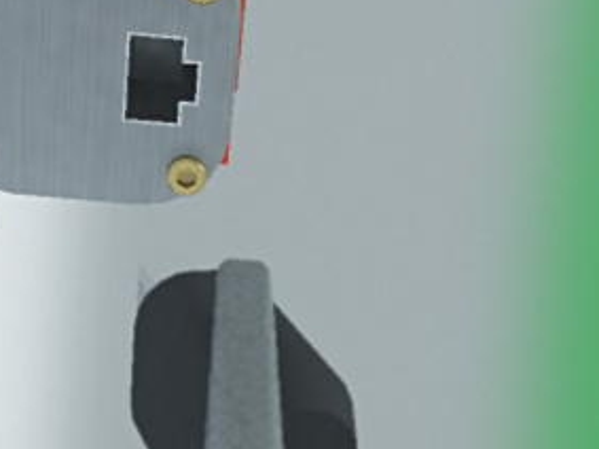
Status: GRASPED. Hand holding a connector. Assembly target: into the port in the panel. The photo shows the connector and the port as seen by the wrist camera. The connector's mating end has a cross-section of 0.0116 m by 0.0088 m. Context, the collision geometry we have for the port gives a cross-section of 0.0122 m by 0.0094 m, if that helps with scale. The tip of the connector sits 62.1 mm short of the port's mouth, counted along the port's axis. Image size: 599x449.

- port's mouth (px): (154, 79)
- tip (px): (167, 311)
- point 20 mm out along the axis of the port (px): (146, 139)
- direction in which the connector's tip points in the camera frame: [-0.30, -0.29, 0.91]
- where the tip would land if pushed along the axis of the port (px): (187, 86)

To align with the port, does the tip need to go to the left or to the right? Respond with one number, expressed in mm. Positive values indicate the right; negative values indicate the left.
-5

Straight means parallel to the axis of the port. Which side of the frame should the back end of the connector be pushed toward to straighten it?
Left

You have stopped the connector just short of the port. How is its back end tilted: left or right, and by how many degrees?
Right, 14°

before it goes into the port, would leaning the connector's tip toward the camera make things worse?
no

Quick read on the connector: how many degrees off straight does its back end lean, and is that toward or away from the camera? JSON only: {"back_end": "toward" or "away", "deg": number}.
{"back_end": "toward", "deg": 12}
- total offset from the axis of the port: 5 mm
